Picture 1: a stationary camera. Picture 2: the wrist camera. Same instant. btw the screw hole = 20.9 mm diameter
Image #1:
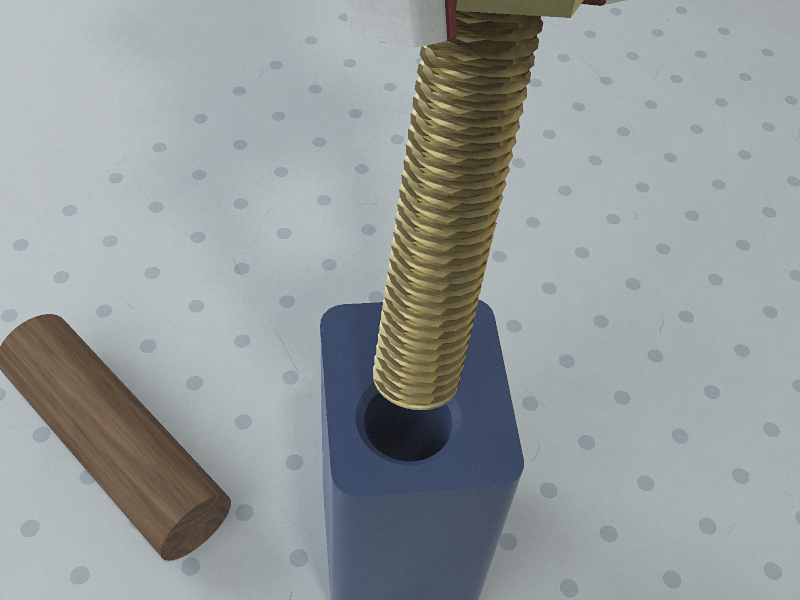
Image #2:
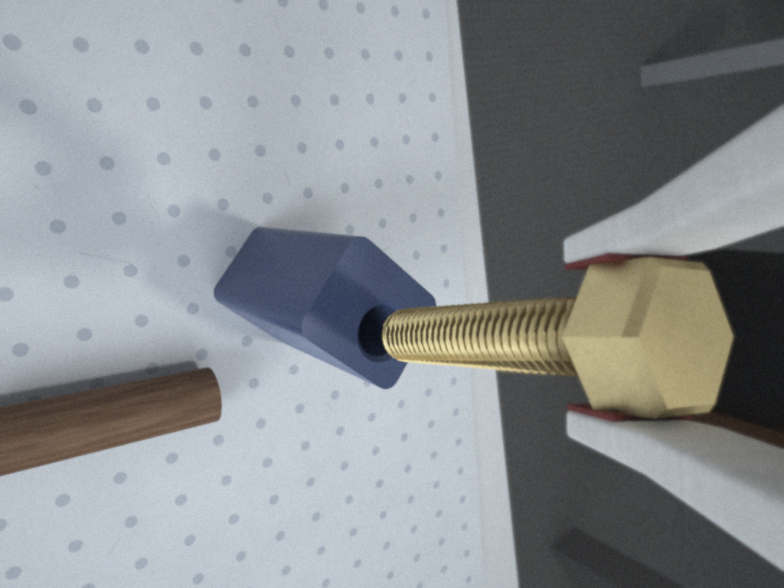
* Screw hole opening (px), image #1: [408, 417]
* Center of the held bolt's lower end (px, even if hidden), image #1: [415, 380]
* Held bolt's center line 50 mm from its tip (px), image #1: [450, 195]
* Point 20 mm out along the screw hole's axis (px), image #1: [414, 371]
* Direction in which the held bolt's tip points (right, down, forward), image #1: [-0.12, 0.76, 0.64]
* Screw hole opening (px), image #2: [383, 331]
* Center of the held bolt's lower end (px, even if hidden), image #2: [403, 334]
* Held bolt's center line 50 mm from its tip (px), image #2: [491, 335]
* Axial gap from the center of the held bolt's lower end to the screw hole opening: 13.9 mm
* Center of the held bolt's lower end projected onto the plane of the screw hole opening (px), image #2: [381, 328]
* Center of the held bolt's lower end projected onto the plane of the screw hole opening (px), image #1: [411, 411]
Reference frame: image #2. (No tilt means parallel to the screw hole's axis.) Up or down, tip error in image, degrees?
Down 9°
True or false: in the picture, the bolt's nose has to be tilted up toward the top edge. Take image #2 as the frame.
True
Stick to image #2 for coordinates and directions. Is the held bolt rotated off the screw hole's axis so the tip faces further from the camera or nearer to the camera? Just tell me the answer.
Further
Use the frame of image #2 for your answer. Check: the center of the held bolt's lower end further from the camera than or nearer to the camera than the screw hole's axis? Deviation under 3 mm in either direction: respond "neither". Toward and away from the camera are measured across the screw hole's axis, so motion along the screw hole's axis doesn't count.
neither
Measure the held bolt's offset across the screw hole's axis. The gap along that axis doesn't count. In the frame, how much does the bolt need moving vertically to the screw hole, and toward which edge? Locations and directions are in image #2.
1.2 mm, toward the bottom edge
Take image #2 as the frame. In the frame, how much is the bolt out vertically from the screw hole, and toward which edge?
1.2 mm, toward the top edge
